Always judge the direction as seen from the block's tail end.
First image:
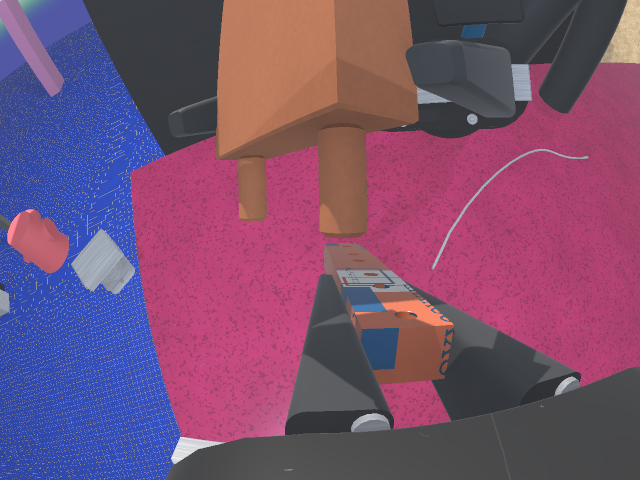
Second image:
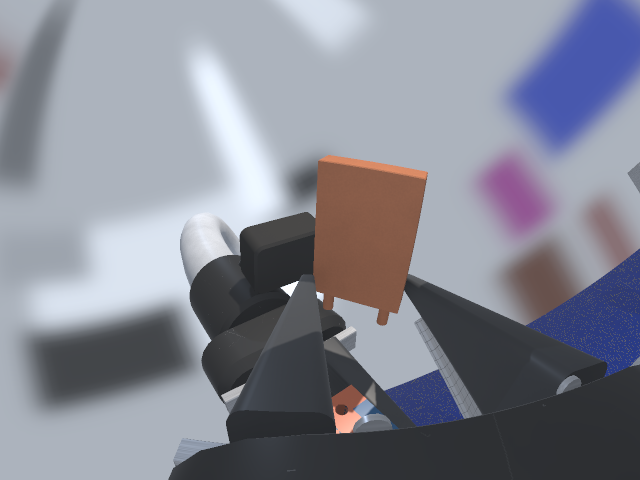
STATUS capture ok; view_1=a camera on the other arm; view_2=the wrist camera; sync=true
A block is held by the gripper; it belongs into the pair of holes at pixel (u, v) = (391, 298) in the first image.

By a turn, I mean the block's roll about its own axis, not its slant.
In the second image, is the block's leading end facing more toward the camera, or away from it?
Away
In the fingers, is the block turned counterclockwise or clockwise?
Clockwise
